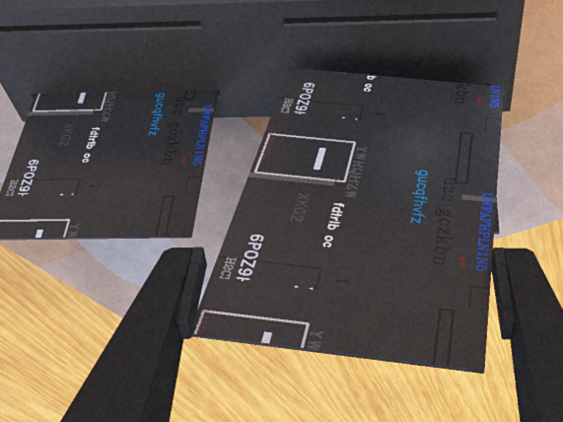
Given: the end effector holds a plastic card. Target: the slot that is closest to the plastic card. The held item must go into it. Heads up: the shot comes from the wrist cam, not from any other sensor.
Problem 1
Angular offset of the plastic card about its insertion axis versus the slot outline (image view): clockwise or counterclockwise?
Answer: clockwise

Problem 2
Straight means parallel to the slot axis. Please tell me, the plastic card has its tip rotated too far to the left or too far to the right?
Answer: Too far to the right.

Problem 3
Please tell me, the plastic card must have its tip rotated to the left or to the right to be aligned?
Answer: To the left.

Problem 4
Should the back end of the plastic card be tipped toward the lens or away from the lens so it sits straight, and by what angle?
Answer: Away from the lens, 8°

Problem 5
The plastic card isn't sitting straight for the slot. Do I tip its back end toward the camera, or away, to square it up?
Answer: Away

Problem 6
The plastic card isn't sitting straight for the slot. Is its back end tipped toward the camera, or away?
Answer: Toward

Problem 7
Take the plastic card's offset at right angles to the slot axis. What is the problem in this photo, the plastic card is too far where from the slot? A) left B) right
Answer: B

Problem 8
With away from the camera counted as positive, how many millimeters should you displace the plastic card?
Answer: -3.4 mm
